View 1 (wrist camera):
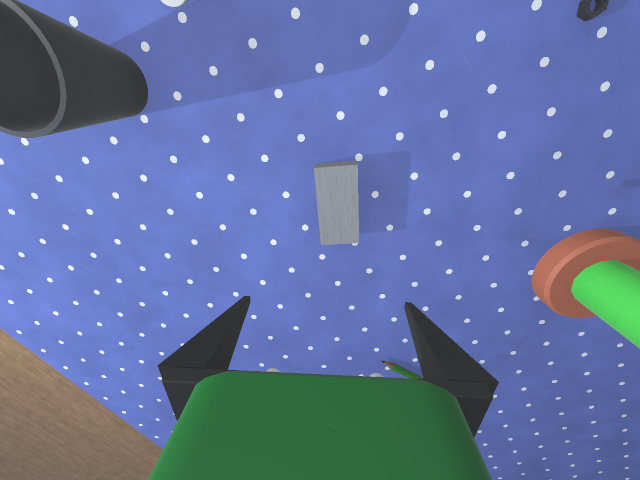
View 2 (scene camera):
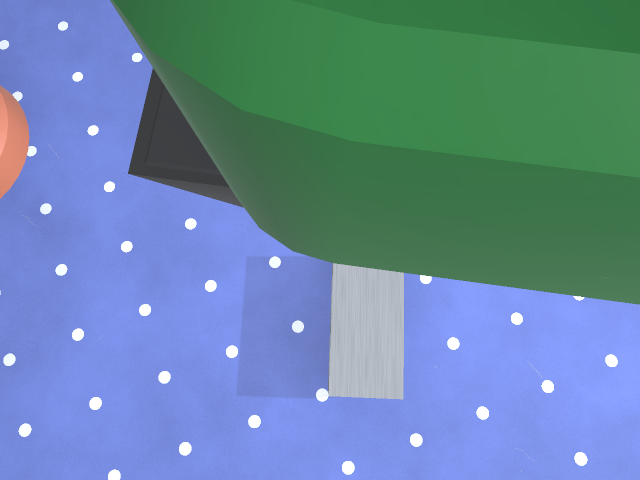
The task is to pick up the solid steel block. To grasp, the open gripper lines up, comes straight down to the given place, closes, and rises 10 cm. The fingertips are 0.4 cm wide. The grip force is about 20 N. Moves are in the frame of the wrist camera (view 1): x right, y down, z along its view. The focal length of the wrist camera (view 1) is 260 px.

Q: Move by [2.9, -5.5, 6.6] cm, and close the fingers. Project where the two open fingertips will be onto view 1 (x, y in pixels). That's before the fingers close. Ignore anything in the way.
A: [306, 213] and [413, 216]

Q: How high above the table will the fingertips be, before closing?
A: 2.6 cm

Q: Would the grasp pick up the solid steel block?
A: No

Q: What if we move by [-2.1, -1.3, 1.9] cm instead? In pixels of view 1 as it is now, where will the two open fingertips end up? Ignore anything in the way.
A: [226, 271] and [361, 276]

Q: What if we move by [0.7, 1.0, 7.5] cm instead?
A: [282, 289] and [384, 293]

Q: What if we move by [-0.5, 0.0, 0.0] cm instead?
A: [241, 298] and [395, 304]

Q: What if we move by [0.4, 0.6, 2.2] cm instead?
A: [266, 299] and [400, 304]

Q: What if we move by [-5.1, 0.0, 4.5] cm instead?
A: [197, 284] and [315, 289]

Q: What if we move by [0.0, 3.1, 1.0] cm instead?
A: [254, 346] and [399, 352]

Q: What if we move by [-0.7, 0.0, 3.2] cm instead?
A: [252, 288] and [378, 292]

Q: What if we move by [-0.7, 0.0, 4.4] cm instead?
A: [256, 284] and [374, 289]
